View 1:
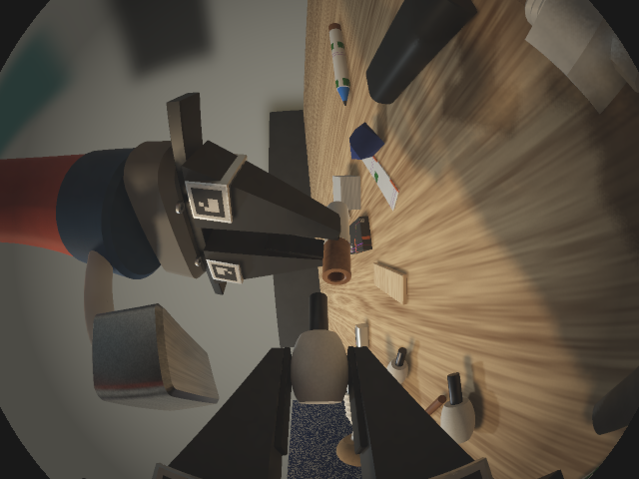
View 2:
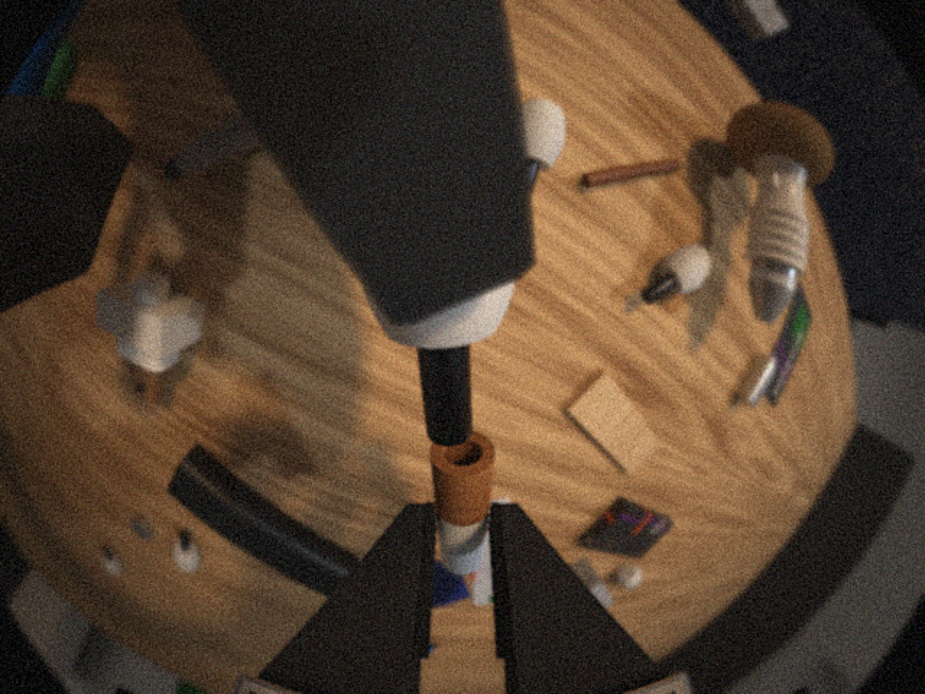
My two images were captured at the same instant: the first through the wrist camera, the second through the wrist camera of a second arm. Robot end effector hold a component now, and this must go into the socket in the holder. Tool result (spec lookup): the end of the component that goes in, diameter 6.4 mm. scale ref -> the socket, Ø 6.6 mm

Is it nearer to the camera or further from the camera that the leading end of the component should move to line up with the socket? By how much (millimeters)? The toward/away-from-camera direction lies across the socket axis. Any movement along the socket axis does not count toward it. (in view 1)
3 mm further
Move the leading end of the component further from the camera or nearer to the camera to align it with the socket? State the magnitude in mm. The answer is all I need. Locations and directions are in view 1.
3 mm further
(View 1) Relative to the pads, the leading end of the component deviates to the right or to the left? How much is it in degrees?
0°
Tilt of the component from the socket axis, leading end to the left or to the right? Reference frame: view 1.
left
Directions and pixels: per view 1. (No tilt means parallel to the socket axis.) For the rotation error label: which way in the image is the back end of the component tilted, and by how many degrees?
Right, 4°
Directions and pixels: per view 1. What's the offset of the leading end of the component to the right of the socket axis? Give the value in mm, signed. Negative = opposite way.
-6
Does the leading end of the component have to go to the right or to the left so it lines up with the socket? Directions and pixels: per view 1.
right
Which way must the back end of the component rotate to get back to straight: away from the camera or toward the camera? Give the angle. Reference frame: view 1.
Away from the camera, 2°
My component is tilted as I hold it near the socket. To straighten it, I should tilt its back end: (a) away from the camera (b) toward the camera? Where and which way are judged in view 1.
a
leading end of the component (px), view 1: (318, 296)
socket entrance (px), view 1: (336, 277)
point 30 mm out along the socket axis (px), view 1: (334, 352)
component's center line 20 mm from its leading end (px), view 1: (319, 350)
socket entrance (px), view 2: (462, 450)
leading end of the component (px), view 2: (449, 432)
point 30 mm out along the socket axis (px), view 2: (462, 279)
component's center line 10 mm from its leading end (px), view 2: (444, 367)
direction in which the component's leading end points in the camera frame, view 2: [0.04, 0.92, 0.40]
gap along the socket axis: 11 mm
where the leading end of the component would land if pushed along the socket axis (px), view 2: (451, 481)
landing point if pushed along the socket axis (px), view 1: (320, 272)
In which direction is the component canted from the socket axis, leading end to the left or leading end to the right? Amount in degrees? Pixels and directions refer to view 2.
2° right
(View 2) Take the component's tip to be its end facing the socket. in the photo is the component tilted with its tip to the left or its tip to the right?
right
